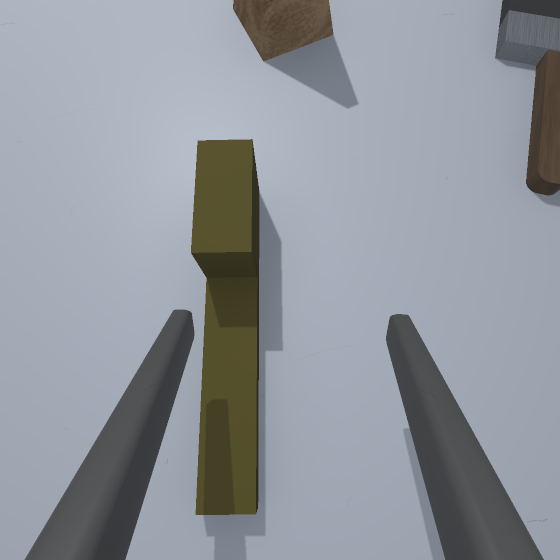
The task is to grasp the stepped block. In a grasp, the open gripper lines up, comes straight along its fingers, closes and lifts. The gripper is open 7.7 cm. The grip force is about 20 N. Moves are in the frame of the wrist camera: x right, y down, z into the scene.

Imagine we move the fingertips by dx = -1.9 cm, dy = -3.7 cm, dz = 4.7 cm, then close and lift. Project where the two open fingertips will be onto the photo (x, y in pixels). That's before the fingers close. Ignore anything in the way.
[177, 241] and [326, 243]

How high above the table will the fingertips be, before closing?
1.6 cm

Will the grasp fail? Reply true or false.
false

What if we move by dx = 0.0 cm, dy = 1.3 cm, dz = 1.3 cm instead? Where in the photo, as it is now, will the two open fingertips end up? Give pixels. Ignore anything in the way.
[199, 350] and [379, 354]
